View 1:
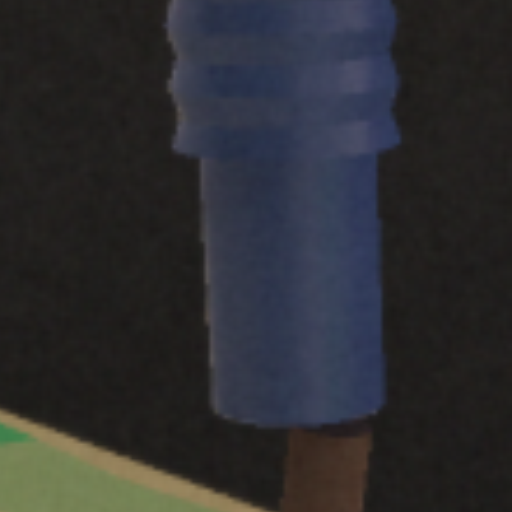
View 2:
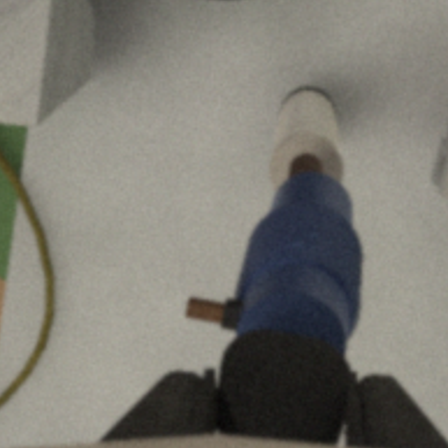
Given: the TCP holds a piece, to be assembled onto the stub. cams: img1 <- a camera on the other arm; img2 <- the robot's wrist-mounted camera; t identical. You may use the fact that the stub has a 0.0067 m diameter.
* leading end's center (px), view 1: (299, 406)
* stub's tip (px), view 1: (331, 424)
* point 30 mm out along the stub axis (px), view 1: (373, 61)
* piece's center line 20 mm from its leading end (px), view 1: (287, 162)
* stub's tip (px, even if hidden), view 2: (305, 193)
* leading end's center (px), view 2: (312, 211)
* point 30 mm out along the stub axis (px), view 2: (304, 228)
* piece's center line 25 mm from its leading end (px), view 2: (303, 266)
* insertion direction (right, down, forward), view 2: [-0.01, -0.35, 0.94]
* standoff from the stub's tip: 1.5 mm
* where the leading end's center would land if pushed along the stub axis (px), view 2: (312, 209)
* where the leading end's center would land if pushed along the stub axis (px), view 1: (297, 423)
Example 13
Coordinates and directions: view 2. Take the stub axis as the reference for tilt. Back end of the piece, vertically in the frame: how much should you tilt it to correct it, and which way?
9°, up
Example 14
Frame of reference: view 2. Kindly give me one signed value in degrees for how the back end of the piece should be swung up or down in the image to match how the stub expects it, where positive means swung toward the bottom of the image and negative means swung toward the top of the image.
-9°
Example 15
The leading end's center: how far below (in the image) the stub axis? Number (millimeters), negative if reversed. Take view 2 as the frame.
2.8
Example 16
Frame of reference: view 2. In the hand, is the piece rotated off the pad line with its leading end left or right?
right
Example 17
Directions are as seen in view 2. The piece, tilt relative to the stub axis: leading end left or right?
right
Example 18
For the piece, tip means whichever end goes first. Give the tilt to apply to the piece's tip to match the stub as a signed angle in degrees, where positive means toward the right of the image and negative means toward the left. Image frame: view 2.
-3°
